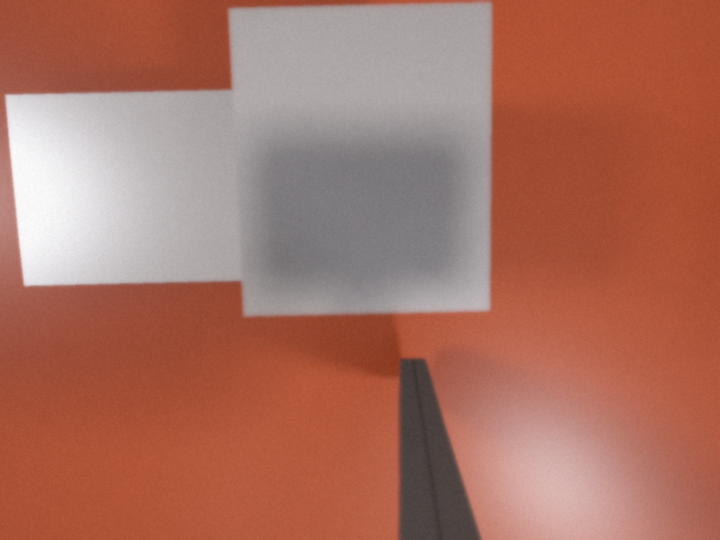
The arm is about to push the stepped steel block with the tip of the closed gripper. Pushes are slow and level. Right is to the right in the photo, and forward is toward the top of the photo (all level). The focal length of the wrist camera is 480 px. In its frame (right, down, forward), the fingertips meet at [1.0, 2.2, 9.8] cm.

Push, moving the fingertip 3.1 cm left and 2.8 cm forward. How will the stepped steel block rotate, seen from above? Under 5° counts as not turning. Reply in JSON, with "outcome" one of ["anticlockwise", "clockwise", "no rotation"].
{"outcome": "clockwise"}

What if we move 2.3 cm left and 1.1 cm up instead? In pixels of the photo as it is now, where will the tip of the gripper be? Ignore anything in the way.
[287, 397]
